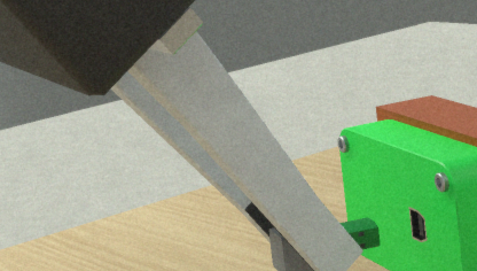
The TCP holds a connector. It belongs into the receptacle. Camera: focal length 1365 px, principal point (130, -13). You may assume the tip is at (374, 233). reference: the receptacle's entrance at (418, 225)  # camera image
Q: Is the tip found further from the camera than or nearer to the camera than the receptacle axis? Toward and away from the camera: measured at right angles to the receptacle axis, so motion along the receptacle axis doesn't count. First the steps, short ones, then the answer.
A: Tip at (374, 233), receptacle at (418, 225)
Gap along the axis ≈ 12.5 mm
Pushed straight in, it lands at (411, 224)
Its miss has a component of 5.8 px further from the camera
Scale that way ≈ 1.51 px/mm
Offset = 5.8 / 1.51 = 3.8 mm
=> Further
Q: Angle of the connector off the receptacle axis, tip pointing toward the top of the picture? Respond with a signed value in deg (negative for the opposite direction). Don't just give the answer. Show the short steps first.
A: Tip at (374, 233)
30 mm back along its center line: (279, 252)
If it were straight, that would be at (283, 254)
The difference has a component of 3.0 px toward the top of the picture
At about 3.5 px/mm, that's 3.0 / 3.5 = 0.9 mm
Its back end leans asin(0.9 / 30) = 2° that way, so its tip points toward the bottom of the picture
=> -2
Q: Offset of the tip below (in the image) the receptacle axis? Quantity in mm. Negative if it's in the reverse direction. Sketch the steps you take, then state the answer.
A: Tip at (374, 233), receptacle at (418, 225)
Gap along the axis ≈ 12.5 mm
Pushed straight in, it lands at (411, 224)
Its miss has a component of 2.6 px toward the top of the picture
Scale that way ≈ 3.42 px/mm
Offset = 2.6 / 3.42 = 0.8 mm
=> -0.8
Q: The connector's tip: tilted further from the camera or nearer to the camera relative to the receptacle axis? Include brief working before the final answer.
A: Tip at (374, 233)
30 mm back along its center line: (279, 252)
If it were straight, that would be at (283, 254)
The difference has a component of 3.1 px further from the camera
At about 1.22 px/mm, that's 3.1 / 1.22 = 2.5 mm
Its back end leans asin(2.5 / 30) = 5° that way, so its tip points nearer to the camera
=> Nearer
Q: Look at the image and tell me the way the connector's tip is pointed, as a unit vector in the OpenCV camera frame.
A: [0.97, -0.15, 0.20]
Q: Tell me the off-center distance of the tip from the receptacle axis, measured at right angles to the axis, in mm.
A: 3.9 mm
